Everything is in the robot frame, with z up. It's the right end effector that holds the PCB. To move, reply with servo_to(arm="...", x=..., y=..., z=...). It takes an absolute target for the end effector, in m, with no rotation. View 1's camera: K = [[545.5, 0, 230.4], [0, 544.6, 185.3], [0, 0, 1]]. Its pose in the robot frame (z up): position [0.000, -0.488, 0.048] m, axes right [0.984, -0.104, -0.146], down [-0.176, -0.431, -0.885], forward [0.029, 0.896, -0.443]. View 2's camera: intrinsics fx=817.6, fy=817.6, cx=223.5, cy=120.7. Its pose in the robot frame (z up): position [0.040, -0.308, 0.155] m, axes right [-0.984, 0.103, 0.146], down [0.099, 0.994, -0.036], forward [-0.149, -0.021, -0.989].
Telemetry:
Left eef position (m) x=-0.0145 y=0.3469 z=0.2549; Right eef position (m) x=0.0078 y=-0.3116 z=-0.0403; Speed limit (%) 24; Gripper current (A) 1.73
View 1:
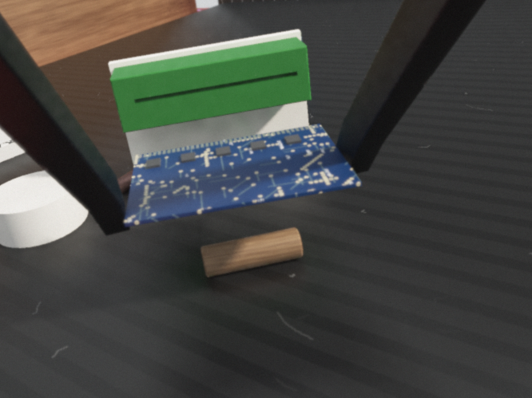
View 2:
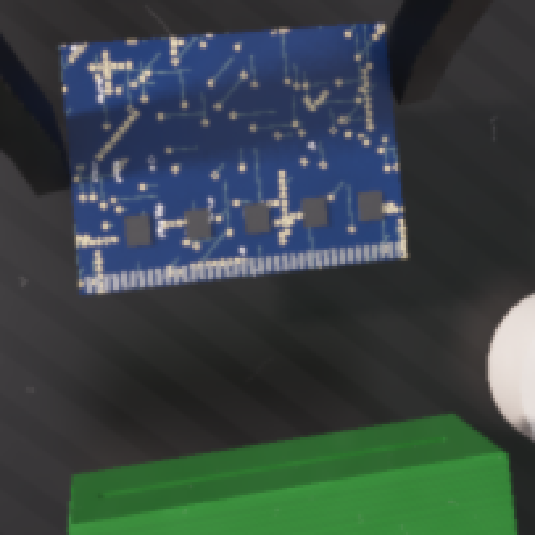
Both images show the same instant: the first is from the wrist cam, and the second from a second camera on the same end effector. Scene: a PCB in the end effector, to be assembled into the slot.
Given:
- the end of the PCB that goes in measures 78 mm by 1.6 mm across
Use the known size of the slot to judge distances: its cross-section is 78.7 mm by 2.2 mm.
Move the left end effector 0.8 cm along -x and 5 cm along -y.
servo_to(arm="left", x=-0.0225, y=0.2969, z=0.2549)

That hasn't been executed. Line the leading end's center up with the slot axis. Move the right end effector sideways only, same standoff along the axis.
servo_to(arm="right", x=0.0078, y=-0.3116, z=-0.0284)
